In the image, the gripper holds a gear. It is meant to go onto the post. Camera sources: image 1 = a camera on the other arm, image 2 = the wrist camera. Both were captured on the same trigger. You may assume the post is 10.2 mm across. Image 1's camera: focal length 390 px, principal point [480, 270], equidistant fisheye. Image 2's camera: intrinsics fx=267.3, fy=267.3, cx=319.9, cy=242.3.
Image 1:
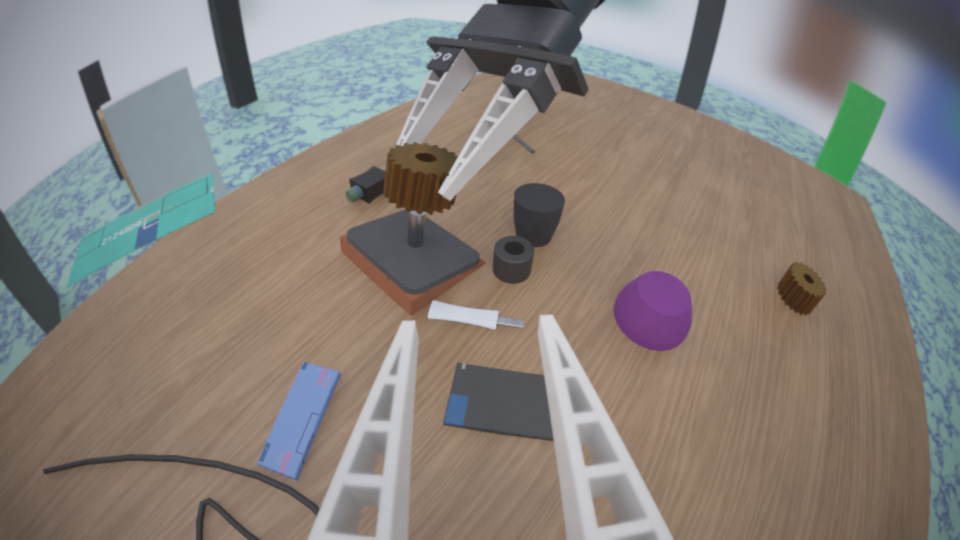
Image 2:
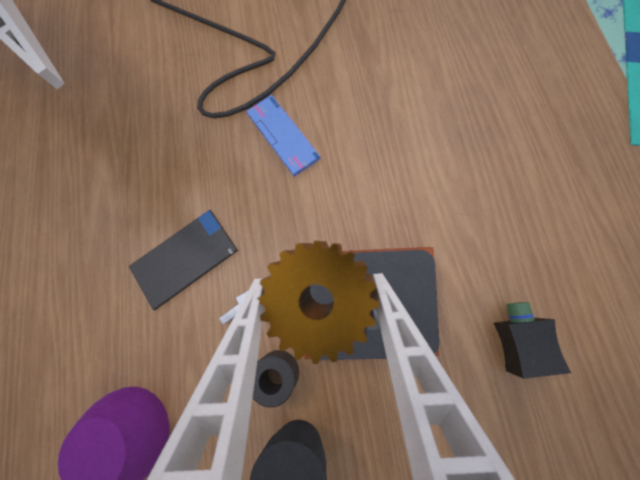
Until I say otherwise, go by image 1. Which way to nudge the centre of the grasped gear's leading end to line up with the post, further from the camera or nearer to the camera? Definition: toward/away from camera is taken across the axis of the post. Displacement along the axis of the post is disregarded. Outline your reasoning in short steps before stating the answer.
Image 1: leading end at [419, 194], post at [417, 211]
Image 2: leading end at [324, 290], post at [372, 319]
Let g be the gap along the axis, d the offset away from image 1's camera, and s the offset to the right in image 1
s ≈ -0.1 mm
In image 1 it looks 8.8 mm out along the axis: 0.87 g + 0.49 d = 8.8
In image 2 it looks -17.5 mm out along the axis: 0.29 g + 0.87 d + 0.39 s = -17.5
Solving: g = 26.4 mm, d = -28.9 mm
Answer: further

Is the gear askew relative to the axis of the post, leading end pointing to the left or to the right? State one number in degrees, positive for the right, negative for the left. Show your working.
Leading end at [419, 194]
20 mm back along its center line: [425, 160]
If it were straight, that would be at [423, 159]
The difference has a component of 2.1 px to the right
At about 2.01 px/mm, that's 2.1 / 2.01 = 1.0 mm
Its rear end leans asin(1.0 / 20) = 3° that way, so its leading end points to the left
Answer: -3

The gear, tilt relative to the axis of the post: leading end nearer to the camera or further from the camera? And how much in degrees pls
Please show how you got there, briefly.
Leading end at [419, 194]
20 mm back along its center line: [425, 160]
If it were straight, that would be at [423, 159]
The difference has a component of 0.7 px nearer to the camera
At about 0.73 px/mm, that's 0.7 / 0.73 = 1.0 mm
Its rear end leans asin(1.0 / 20) = 3° that way, so its leading end points further from the camera
Answer: further, 3°
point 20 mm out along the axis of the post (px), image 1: [420, 182]
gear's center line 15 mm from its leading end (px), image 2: [318, 297]
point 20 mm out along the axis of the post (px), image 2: [379, 333]
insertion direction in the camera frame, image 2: [0.06, 0.01, 1.00]
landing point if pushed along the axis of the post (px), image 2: [326, 281]
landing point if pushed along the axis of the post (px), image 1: [415, 236]
